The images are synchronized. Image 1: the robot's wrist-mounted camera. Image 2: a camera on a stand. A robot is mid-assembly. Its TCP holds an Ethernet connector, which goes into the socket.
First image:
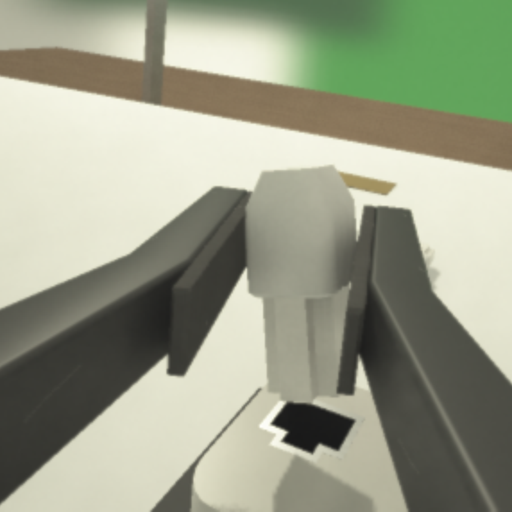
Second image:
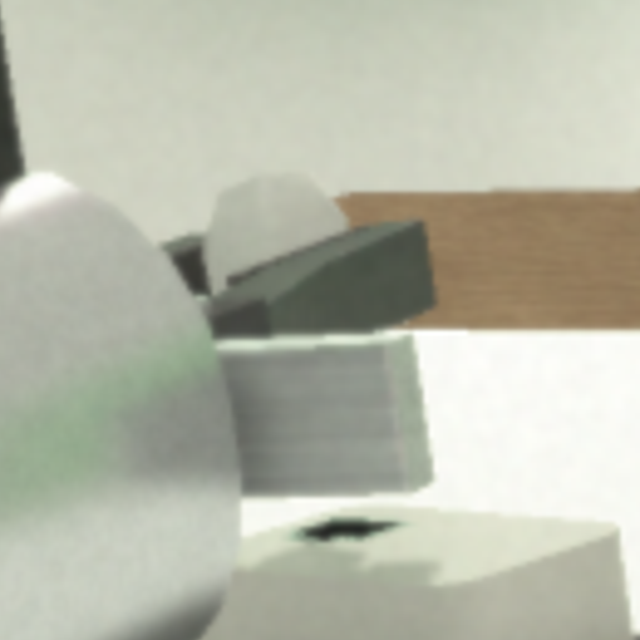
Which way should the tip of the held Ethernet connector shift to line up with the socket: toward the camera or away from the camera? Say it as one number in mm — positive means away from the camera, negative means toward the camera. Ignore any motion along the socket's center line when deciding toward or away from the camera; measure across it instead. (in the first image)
4

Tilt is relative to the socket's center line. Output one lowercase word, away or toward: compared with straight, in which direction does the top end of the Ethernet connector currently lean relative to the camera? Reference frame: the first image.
away

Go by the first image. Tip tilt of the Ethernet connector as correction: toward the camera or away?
As correction, the tip should be tilted 15° away from the camera.

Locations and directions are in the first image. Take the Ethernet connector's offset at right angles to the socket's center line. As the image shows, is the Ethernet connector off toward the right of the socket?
No

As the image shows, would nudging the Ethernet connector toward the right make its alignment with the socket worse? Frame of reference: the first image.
No

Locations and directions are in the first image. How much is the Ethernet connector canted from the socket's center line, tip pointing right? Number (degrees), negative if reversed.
11

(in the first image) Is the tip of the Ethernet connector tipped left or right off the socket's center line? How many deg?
Right, 11 deg
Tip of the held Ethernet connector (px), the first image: (312, 385)
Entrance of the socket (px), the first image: (313, 422)
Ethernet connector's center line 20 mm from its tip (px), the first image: (304, 253)
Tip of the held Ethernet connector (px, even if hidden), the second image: (317, 458)
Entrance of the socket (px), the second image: (348, 528)
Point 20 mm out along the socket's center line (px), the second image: (324, 362)
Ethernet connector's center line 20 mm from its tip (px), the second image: (286, 292)
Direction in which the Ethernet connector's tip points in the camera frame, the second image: [0.19, 0.96, -0.20]
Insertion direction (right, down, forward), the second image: [0.14, 0.98, 0.11]
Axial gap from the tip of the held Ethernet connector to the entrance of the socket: 9 mm
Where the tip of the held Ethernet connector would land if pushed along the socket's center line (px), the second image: (329, 536)
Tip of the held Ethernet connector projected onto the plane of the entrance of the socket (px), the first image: (306, 440)
